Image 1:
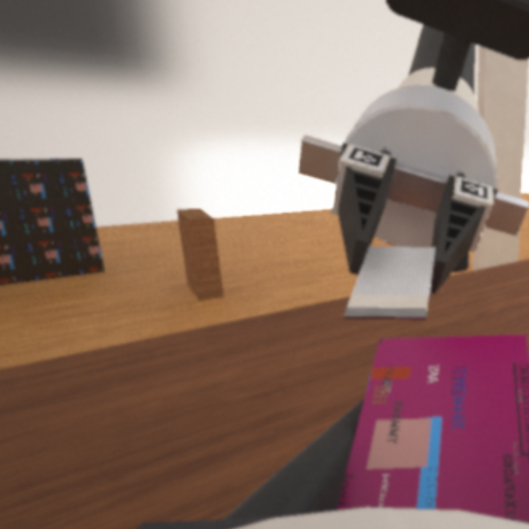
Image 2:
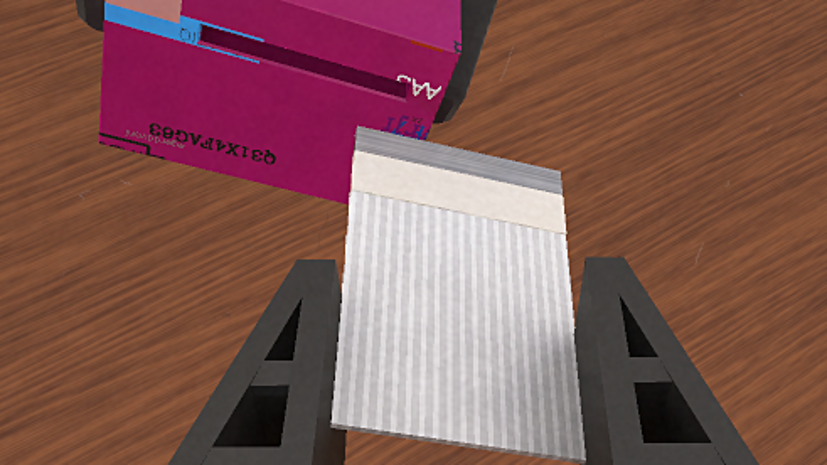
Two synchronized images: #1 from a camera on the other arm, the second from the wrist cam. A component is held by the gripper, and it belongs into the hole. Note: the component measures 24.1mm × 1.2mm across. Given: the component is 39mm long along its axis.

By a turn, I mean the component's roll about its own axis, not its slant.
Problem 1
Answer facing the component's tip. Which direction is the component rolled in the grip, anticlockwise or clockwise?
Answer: anticlockwise

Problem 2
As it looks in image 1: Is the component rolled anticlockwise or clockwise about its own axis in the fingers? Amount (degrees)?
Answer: anticlockwise, 16 deg

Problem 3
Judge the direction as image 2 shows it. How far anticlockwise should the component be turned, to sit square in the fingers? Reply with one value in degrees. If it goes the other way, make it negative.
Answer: 16

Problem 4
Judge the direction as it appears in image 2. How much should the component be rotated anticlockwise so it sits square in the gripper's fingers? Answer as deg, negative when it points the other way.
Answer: 16
